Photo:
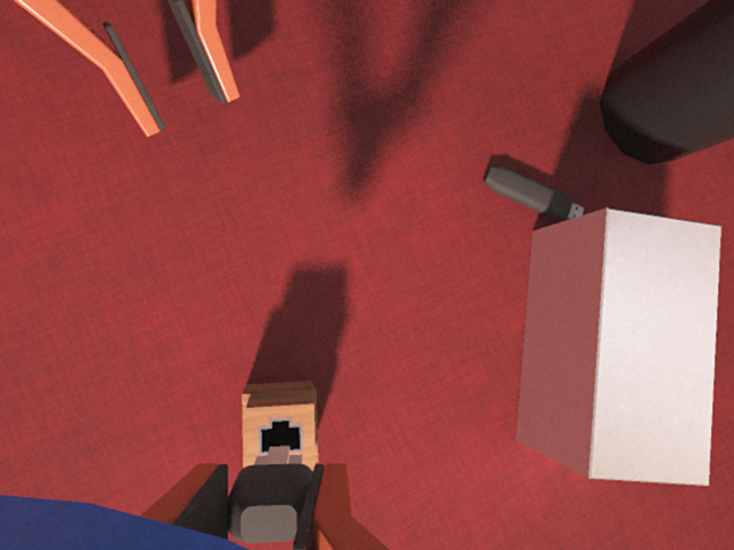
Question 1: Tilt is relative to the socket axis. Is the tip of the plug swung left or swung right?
It's swung right.
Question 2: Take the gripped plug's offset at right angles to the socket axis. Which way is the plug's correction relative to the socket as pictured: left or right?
Right
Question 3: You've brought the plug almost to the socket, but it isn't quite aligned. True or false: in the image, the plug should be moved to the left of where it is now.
False
